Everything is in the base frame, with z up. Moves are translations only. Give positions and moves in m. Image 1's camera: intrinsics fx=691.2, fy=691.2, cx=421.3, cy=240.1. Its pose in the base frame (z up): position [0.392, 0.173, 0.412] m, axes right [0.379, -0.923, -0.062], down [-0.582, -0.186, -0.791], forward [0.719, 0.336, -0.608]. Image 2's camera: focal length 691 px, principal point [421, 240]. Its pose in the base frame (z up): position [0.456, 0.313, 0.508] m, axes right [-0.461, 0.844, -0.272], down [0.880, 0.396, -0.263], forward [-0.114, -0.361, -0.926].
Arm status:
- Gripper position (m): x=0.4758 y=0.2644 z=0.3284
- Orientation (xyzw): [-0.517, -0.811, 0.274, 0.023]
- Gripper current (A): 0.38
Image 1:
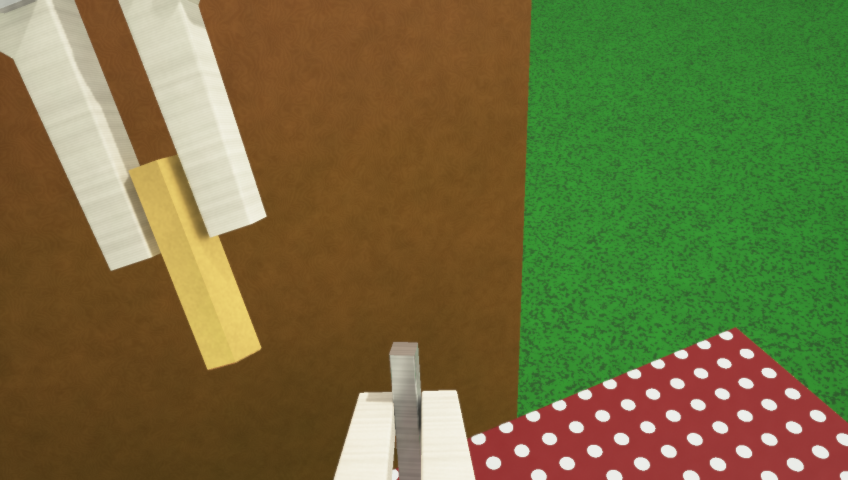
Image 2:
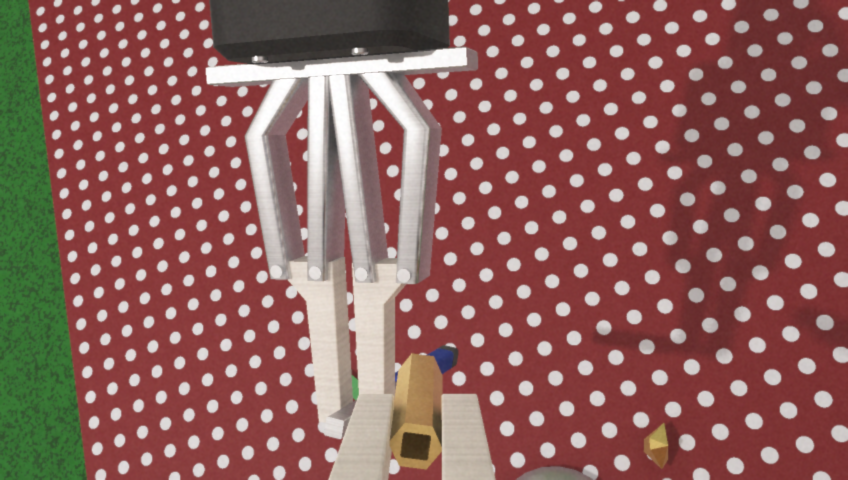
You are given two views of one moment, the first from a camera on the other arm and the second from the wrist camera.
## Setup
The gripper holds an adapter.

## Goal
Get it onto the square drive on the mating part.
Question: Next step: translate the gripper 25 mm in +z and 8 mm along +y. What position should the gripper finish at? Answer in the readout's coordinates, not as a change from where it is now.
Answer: x=0.4758 y=0.2724 z=0.3534
